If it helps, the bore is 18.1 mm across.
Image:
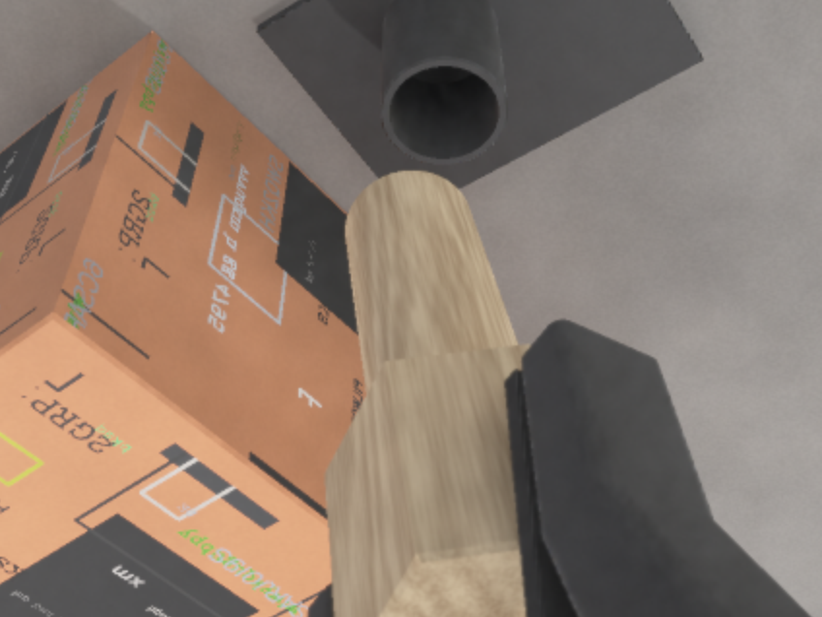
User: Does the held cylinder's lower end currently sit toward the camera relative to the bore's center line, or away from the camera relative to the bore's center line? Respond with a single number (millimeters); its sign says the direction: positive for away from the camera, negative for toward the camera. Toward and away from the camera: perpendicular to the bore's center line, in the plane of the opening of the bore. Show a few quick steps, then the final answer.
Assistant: Leading end at (409, 229), bore at (444, 113)
Gap along the axis ≈ 34.1 mm
Pushed straight in, it lands at (408, 99)
Its miss has a component of 15.4 px toward the camera
Scale that way ≈ 5.18 px/mm
Offset = 15.4 / 5.18 = 3.0 mm
=> -3.0

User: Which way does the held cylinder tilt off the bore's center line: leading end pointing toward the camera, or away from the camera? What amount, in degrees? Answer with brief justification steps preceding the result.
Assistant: Leading end at (409, 229)
50 mm back along its center line: (462, 447)
If it were straight, that would be at (410, 521)
The difference has a component of 63.3 px toward the camera
At about 6.43 px/mm, that's 63.3 / 6.43 = 9.8 mm
Its rear end leans asin(9.8 / 50) = 11° that way, so its leading end points away from the camera
=> away, 11 degrees
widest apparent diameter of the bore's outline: 110 px
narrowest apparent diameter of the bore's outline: 92 px
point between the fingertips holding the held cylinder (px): (468, 498)
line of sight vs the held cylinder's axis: 27 degrees
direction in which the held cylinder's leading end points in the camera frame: [-0.10, -0.39, 0.91]
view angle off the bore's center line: 33 degrees
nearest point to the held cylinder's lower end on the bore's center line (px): (450, 244)
